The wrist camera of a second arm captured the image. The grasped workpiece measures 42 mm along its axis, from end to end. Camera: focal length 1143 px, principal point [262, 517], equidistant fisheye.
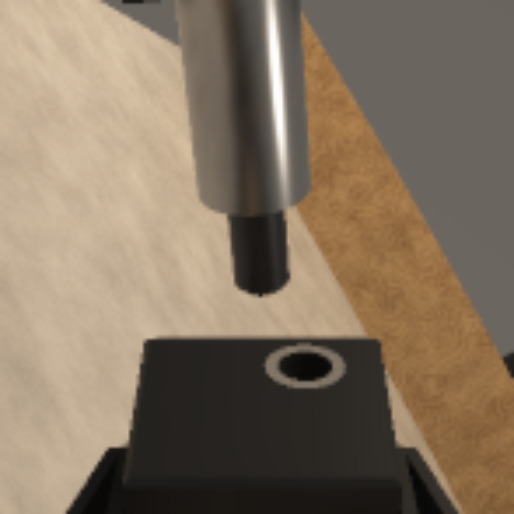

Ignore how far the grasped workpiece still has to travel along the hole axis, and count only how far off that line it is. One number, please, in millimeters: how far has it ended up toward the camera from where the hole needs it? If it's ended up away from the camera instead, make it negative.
+7.9 mm

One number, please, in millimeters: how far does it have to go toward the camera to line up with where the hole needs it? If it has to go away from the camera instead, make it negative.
-7.9 mm

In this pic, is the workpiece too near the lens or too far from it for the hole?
Too near

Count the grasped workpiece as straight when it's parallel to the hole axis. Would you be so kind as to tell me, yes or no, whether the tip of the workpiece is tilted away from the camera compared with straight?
Yes

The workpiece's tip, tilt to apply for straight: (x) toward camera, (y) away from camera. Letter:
x

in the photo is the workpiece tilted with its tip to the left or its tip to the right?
right

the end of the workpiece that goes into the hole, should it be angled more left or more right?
left

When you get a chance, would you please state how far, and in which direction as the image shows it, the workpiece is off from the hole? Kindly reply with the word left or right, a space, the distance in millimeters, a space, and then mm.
left 4.6 mm

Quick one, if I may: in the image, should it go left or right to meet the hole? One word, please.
right

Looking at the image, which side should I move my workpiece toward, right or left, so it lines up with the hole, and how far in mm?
Right, 4.6 mm
